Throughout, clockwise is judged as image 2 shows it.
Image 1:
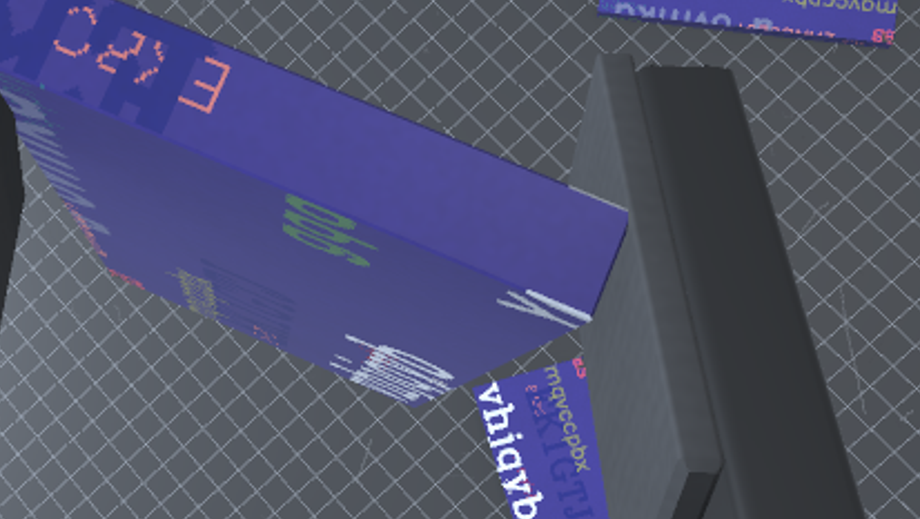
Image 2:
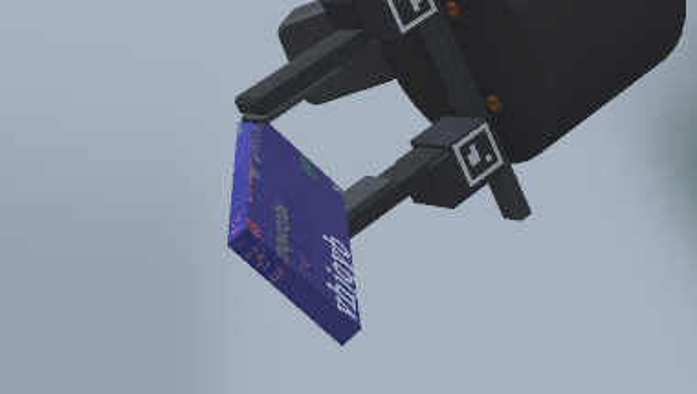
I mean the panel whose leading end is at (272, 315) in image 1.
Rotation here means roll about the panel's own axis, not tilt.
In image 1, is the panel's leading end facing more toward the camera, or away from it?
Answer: away
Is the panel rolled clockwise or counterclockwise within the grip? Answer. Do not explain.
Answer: counterclockwise
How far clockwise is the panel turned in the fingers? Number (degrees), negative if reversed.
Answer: -22
